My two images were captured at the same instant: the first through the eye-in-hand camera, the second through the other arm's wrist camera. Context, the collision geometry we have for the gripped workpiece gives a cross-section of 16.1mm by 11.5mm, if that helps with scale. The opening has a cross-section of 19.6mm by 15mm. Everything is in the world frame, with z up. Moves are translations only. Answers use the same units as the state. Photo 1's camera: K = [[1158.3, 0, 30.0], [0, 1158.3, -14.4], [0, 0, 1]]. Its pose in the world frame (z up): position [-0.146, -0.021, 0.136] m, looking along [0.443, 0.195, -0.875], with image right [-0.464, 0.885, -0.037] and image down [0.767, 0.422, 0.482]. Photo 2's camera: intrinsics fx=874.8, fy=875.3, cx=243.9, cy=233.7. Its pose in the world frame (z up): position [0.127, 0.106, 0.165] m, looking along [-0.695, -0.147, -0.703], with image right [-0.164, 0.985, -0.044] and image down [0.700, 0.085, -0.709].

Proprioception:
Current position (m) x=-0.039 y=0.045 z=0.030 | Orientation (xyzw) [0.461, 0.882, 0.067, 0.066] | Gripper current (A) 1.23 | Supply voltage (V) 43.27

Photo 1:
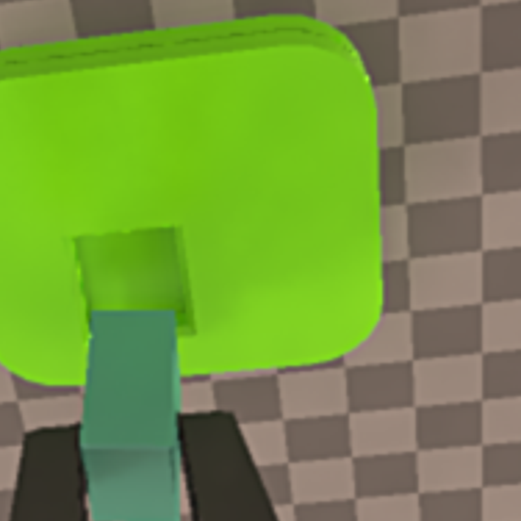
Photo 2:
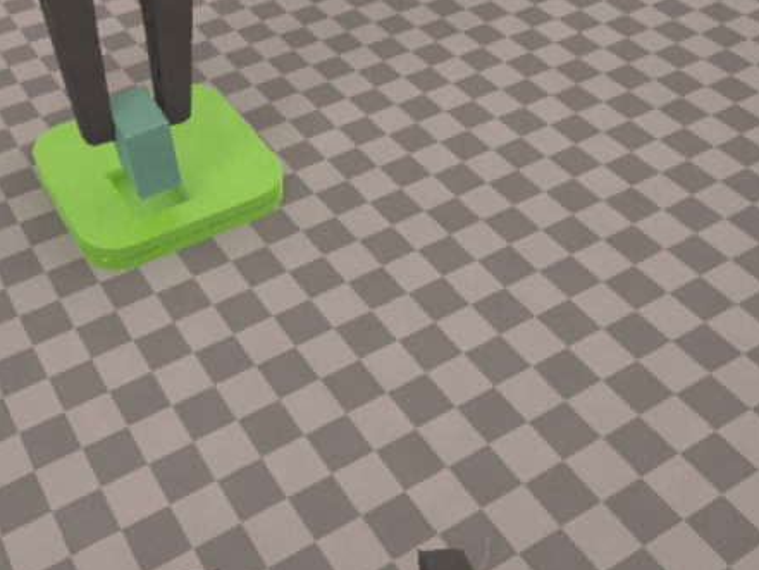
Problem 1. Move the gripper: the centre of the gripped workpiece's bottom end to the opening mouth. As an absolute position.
x=-0.042 y=0.042 z=0.022
